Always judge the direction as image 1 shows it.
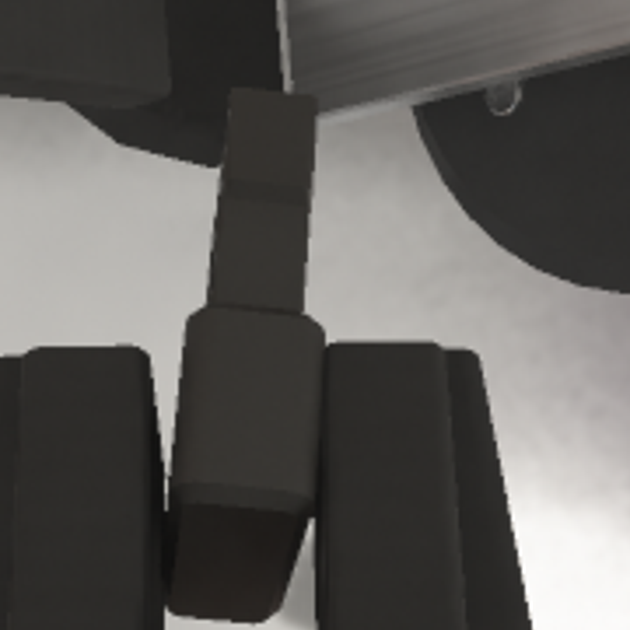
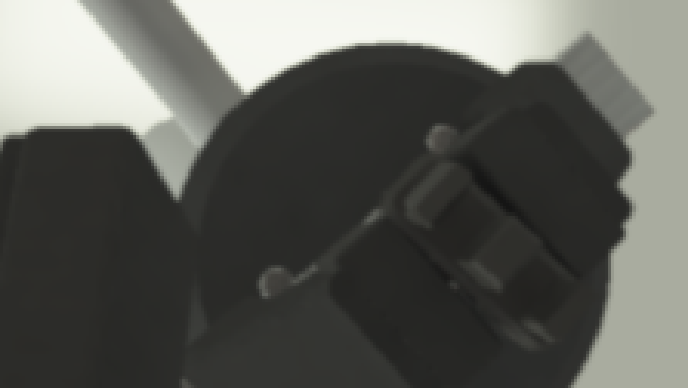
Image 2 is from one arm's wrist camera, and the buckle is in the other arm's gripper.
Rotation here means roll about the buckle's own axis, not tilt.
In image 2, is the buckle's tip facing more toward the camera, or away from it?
Toward
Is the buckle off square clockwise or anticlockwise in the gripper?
Clockwise
